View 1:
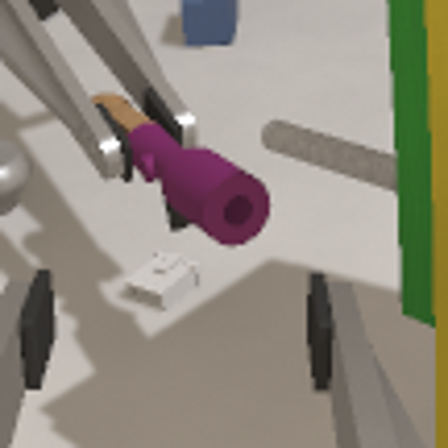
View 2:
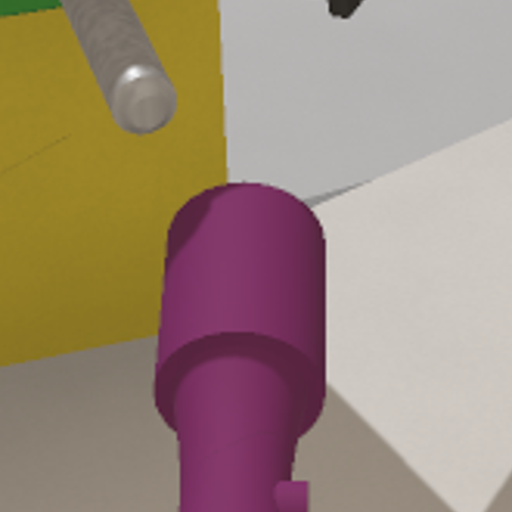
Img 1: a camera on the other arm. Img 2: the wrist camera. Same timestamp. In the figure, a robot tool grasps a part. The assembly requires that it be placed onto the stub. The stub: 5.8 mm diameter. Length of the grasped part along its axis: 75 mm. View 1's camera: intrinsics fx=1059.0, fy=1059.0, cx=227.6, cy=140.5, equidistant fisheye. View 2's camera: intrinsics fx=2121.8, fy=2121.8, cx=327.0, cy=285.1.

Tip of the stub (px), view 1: (267, 133)
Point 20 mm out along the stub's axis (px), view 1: (193, 109)
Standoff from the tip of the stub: 2.3 mm
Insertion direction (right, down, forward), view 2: [-0.31, -0.56, 0.77]
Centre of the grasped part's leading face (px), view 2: (246, 242)
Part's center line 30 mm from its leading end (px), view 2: (235, 487)
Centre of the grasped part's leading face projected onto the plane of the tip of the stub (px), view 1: (246, 214)
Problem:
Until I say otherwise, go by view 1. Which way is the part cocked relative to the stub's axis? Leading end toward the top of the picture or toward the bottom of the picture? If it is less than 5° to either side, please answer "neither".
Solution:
Down
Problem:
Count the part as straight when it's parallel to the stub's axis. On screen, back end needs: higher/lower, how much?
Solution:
Lower, 6.6°
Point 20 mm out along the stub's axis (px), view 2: (209, 239)
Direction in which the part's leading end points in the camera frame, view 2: [0.00, -0.66, 0.75]
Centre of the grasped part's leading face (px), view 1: (238, 211)
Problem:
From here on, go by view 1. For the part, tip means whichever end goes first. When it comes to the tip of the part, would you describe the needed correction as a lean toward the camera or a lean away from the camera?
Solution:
Away
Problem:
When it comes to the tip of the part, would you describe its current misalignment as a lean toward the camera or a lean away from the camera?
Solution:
Toward
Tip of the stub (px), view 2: (148, 112)
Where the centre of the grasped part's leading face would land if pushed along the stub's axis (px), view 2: (239, 228)
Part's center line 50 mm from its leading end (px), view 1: (139, 141)
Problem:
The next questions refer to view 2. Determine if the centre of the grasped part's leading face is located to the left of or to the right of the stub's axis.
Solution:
Right
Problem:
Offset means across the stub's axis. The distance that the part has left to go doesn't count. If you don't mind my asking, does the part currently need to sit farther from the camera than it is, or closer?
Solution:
closer
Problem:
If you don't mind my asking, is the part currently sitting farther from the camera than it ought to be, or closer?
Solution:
farther
